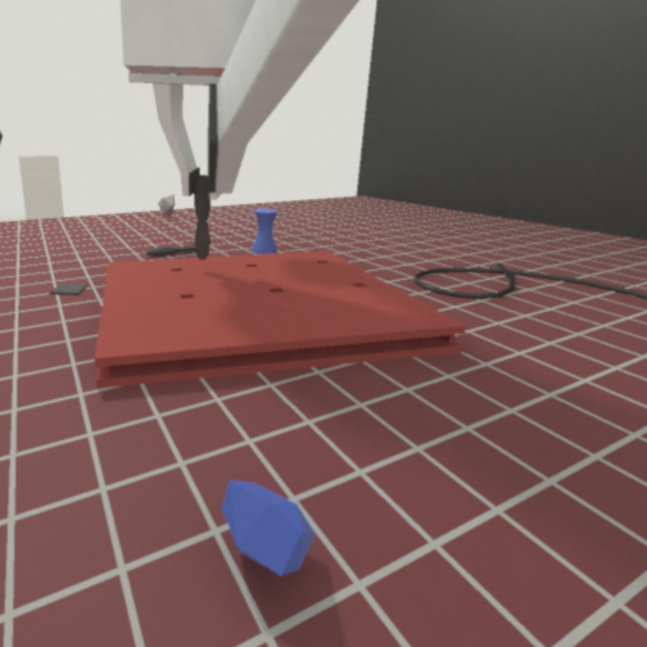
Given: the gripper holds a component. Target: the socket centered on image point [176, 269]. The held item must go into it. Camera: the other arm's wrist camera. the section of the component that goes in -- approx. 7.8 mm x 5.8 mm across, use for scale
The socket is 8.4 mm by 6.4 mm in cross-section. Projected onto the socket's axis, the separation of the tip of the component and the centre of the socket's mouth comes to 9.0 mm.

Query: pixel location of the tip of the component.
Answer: (202, 259)
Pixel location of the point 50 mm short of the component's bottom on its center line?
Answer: (202, 189)
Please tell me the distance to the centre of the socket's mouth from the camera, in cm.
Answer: 29.5 cm
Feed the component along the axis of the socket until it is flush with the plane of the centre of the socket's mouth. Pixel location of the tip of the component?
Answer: (202, 271)
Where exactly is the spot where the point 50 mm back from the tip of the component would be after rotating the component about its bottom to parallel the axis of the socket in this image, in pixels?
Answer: (202, 189)
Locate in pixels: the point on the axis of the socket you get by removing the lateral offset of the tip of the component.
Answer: (176, 258)
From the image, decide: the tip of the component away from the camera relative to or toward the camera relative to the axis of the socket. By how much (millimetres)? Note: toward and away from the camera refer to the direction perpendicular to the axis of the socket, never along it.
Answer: Hard to tell from this view: somewhere between 6.0 mm toward and 7.0 mm away. I'd look again from closer, or from another side.
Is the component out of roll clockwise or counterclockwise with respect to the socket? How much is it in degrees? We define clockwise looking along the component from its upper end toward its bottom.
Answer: Hard to tell from this view: probably between 65° clockwise and 10° clockwise. I'd look again from closer, or from another side.
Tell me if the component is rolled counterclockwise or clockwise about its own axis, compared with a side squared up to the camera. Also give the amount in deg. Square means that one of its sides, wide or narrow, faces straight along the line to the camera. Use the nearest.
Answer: Unclear from this view: somewhere between 29° clockwise and 26° counterclockwise. A closer look or another angle would help.
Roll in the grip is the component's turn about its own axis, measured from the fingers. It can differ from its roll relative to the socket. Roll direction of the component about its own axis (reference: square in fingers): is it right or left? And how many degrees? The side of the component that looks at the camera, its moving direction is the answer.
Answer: Hard to tell from this view: probably between 36° left and 20° right. I'd look again from closer, or from another side.
